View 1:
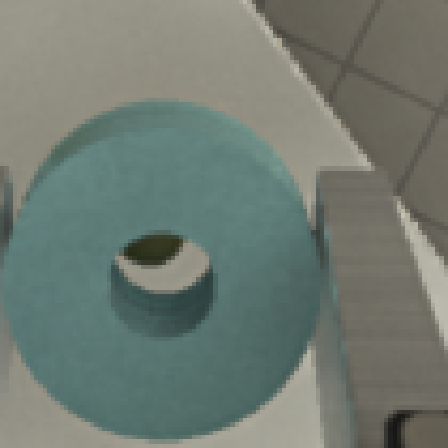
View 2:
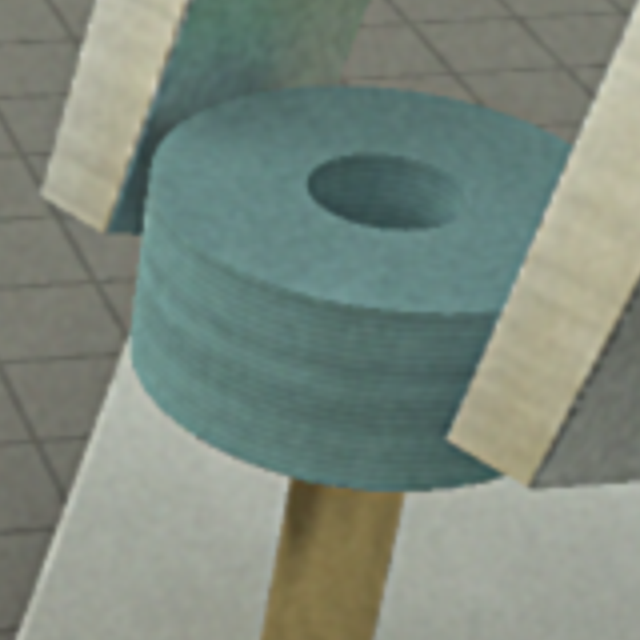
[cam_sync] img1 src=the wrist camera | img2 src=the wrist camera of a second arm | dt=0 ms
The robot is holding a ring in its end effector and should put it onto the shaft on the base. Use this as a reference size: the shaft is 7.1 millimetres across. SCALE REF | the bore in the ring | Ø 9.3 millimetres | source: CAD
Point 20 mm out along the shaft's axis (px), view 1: [143, 306]
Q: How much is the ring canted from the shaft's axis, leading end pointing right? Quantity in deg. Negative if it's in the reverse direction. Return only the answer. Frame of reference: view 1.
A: 0
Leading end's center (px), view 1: [163, 244]
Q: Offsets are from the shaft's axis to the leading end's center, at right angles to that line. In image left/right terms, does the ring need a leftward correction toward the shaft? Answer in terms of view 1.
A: Yes
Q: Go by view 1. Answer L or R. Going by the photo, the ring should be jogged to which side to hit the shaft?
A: L
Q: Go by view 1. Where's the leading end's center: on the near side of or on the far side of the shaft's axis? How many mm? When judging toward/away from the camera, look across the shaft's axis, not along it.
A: 0.2 mm to the far side
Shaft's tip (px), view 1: [149, 230]
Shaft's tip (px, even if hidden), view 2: [360, 424]
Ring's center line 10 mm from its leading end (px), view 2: [382, 219]
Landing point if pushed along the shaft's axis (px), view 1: [163, 233]
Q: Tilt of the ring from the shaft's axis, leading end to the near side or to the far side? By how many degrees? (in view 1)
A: 1° to the far side
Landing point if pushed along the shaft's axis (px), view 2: [346, 413]
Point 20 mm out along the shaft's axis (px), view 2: [421, 121]
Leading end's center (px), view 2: [355, 367]
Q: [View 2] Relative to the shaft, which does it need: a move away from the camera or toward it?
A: toward
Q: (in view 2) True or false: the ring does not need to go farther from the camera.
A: True
